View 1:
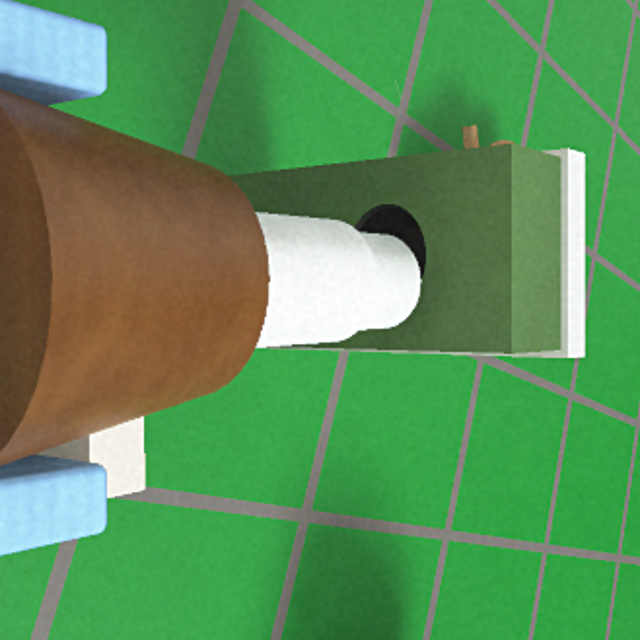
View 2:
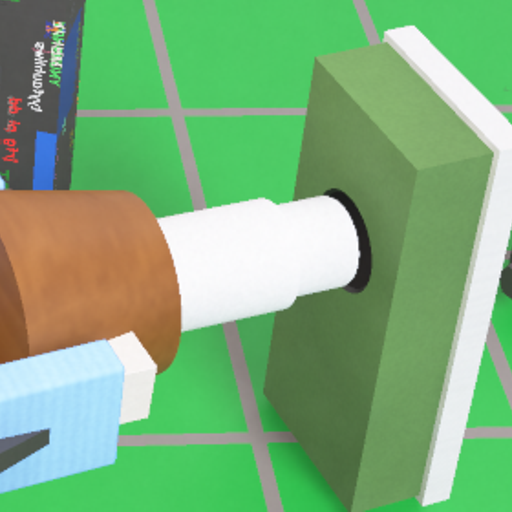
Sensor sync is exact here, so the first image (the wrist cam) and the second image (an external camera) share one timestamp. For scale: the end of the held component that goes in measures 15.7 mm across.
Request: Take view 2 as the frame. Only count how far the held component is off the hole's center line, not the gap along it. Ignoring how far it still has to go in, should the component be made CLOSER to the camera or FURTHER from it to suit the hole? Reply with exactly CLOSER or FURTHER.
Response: FURTHER
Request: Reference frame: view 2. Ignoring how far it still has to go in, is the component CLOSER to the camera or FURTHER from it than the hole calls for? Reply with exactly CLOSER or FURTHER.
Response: CLOSER
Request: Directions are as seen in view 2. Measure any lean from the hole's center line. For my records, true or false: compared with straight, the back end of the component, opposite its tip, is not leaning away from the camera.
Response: True
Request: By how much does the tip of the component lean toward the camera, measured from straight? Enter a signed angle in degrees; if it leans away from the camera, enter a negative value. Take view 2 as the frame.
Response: -3°
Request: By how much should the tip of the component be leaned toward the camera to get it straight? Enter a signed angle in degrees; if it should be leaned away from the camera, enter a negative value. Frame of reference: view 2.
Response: 3°
